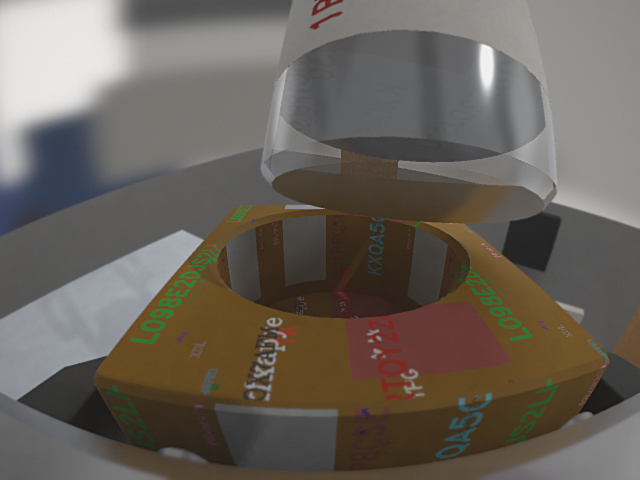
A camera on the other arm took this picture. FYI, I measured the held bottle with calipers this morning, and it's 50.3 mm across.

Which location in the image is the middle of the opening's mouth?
[339, 243]
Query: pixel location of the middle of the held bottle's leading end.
[407, 203]
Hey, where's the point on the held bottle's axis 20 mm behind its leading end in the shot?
[412, 100]
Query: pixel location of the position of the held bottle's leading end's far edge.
[394, 219]
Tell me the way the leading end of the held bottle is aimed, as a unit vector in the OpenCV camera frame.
[-0.11, 0.99, -0.06]
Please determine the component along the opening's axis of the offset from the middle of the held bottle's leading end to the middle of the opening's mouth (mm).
12
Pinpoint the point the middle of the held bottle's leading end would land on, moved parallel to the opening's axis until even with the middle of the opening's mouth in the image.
[401, 265]
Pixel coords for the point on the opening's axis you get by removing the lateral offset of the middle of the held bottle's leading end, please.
[340, 188]
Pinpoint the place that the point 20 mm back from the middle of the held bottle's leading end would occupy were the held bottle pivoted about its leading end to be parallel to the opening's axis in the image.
[412, 85]
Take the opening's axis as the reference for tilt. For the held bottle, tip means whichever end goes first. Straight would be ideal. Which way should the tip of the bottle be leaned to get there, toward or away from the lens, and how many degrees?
Away from the lens, 24°
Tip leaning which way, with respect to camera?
Toward the camera.
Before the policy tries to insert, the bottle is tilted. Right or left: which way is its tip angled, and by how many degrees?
Left, 2 degrees
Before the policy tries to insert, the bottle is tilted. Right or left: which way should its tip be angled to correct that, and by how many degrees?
Right, 2 degrees
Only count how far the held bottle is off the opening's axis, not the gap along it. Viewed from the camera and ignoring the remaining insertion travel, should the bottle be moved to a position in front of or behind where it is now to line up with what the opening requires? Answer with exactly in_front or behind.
behind
